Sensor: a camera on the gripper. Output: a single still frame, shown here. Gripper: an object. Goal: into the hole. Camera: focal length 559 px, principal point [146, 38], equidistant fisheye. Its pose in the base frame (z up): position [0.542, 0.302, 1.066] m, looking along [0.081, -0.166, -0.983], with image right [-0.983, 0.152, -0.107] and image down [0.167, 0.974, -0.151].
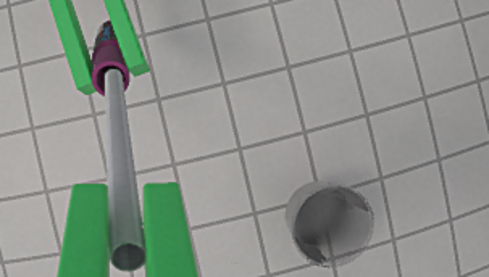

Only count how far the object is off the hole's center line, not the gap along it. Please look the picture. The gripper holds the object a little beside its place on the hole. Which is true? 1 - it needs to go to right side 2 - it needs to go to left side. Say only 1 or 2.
2
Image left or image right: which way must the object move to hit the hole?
Image left
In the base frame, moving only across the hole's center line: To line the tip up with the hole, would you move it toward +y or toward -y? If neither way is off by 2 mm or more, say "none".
none
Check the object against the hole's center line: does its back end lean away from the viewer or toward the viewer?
Toward
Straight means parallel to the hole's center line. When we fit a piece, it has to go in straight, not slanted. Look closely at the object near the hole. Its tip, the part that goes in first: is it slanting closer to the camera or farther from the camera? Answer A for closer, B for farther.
B
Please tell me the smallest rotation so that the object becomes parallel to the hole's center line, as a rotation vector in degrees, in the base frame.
[-1, 2, -1]
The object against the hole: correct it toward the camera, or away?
away
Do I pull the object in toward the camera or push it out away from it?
Push it out away from the camera, 1.4 mm.
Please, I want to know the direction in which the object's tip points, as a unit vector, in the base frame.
[0.12, -0.37, -0.92]
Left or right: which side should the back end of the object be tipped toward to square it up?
Left
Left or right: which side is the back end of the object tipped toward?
Right
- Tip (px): [113, 77]
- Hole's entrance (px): [110, 79]
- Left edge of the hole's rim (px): [95, 78]
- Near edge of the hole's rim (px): [111, 65]
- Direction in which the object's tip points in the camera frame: [-0.08, -0.20, 0.98]
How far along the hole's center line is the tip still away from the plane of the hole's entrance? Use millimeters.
Unclear at this size: roughly 0 to 18 mm. A closer look would help.
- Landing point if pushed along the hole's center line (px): [113, 76]
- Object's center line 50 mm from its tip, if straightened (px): [111, 115]
